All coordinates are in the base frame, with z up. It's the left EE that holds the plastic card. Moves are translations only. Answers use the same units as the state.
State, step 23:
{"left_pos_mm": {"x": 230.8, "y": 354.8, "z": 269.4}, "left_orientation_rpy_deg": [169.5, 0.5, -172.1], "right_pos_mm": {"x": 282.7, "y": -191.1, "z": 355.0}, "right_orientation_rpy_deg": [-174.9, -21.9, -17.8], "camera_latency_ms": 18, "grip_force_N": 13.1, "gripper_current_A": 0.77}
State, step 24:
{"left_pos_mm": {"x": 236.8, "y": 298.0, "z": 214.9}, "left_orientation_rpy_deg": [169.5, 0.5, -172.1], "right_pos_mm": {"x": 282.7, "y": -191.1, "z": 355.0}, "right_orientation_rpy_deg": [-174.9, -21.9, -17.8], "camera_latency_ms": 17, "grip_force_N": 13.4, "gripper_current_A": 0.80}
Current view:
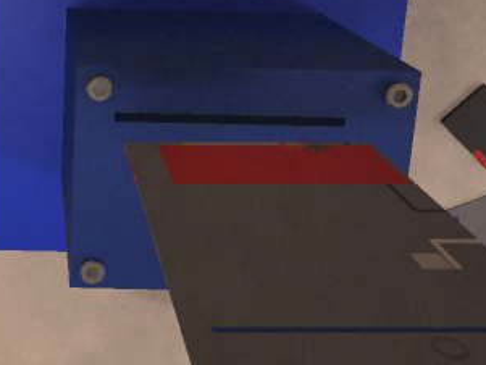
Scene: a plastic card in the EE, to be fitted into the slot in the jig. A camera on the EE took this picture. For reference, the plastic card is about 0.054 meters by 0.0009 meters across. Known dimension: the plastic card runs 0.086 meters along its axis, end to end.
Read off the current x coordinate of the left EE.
236.8
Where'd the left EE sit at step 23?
{"x": 230.8, "y": 354.8, "z": 269.4}
